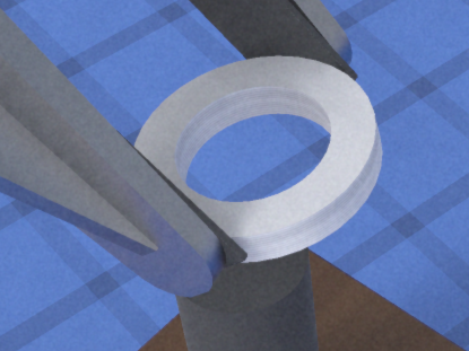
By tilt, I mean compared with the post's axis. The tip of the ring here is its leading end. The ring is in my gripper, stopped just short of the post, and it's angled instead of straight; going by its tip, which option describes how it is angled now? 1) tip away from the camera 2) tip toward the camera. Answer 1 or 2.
2
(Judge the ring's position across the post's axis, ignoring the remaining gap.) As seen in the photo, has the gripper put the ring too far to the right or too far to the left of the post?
It has put it too far to the right.
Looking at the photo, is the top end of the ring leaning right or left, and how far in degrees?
Left, 8.2°
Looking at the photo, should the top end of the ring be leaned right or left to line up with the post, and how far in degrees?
Right, 8.2°
